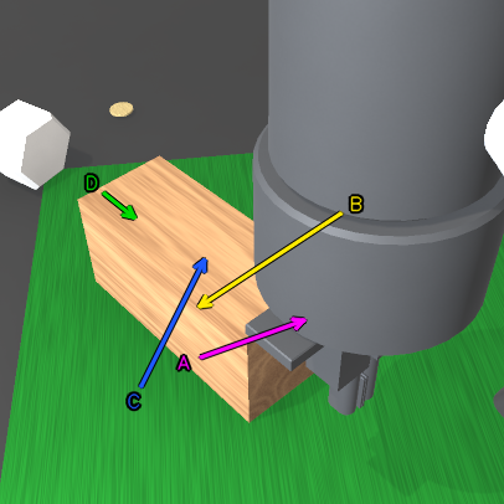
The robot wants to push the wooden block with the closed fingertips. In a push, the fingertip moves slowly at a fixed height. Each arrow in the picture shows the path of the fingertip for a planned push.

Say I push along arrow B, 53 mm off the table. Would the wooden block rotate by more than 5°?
Yes.
